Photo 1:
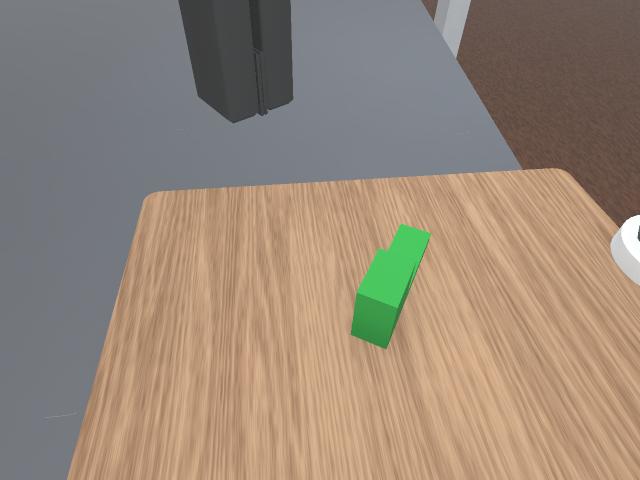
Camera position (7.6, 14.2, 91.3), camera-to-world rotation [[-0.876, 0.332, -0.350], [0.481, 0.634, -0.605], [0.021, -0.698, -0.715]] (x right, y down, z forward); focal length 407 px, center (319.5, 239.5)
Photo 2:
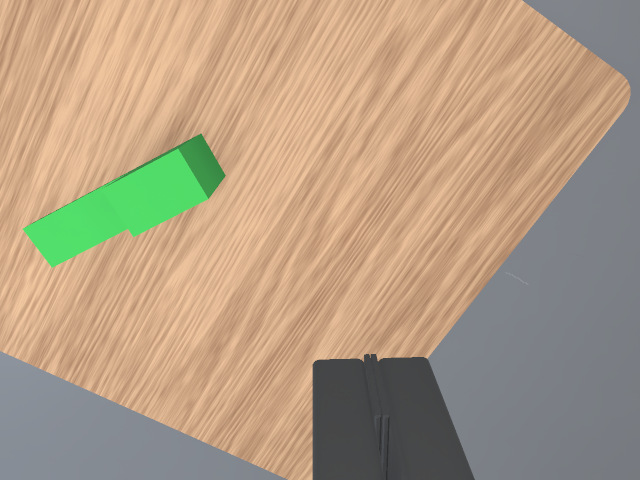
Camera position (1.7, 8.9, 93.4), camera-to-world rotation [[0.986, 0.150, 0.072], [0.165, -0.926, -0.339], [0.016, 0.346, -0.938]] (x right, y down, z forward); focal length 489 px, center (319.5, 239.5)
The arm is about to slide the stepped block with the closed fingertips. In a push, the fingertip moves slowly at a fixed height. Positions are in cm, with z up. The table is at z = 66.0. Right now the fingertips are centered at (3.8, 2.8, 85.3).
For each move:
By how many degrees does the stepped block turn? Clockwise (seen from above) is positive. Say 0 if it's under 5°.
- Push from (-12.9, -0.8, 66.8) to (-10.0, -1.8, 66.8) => -21
